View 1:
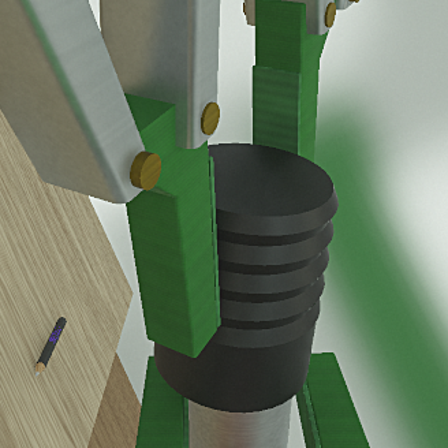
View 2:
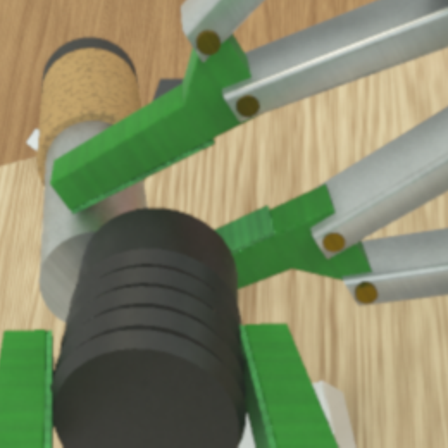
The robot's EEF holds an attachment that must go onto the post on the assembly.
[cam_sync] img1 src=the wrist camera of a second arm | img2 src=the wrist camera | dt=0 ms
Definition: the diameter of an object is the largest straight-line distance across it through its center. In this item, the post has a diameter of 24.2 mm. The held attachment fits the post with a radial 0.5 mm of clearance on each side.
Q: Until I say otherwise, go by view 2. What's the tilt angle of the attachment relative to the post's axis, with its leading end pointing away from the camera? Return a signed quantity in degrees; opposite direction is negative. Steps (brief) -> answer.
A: Leading end at [158, 274]
30 mm back along its center line: [149, 378]
If it were straight, that would be at [174, 380]
The difference has a component of 2.6 px closer to the camera
At about 4.77 px/mm, that's 2.6 / 4.77 = 0.5 mm
Its tail end leans asin(0.5 / 30) = 1° that way, so its leading end points farther from the camera
=> 1

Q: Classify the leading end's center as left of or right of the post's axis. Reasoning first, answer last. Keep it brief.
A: Leading end at [158, 274], post at [98, 282]
Gap along the axis ≈ 2.3 mm
Pushed straight on, it lands at [157, 267]
Its miss has a component of 60.1 px right
Scale that way ≈ 4.95 px/mm
Offset = 60.1 / 4.95 = 12.1 mm
=> right

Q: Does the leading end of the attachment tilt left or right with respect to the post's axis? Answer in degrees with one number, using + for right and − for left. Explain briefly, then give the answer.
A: Leading end at [158, 274]
30 mm back along its center line: [149, 378]
If it were straight, that would be at [174, 380]
The difference has a component of 25.1 px left
At about 5.96 px/mm, that's 25.1 / 5.96 = 4.2 mm
Its tail end leans asin(4.2 / 30) = 8° that way, so its leading end points right
=> 8

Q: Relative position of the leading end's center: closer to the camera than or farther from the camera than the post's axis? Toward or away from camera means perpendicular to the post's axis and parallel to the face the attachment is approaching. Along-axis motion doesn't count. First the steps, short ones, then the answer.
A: View 2: leading end at [158, 274], post at [98, 282]
View 1: leading end at [230, 356], post at [242, 321]
Let g be the gap along the axis, d the offset away from view 2's camera, and s the offset to the right in view 2
s ≈ 12.1 mm
In view 2 it looks -1.1 mm out along the axis: 0.58 g + 0.81 d - 0.04 s = -1.1
In view 1 it looks -2.1 mm across the axis (right is positive): -0.94 d - 0.35 s = -2.1
Solving: g = 2.1 mm, d = -2.3 mm
=> closer

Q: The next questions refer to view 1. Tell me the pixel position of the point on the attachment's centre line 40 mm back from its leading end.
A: [251, 178]

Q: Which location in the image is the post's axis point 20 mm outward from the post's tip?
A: [245, 248]

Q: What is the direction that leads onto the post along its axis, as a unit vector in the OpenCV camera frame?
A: [0.01, 0.87, 0.49]

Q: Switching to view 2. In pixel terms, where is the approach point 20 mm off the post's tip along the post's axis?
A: [101, 348]

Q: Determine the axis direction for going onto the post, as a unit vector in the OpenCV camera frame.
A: [0.00, -0.35, 0.94]

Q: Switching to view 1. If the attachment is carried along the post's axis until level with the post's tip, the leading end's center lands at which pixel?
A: [230, 364]

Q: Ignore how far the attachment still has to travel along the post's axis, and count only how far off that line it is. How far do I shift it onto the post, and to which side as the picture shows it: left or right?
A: 2.2 mm to the right

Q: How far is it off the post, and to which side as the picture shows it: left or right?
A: 2.2 mm to the left
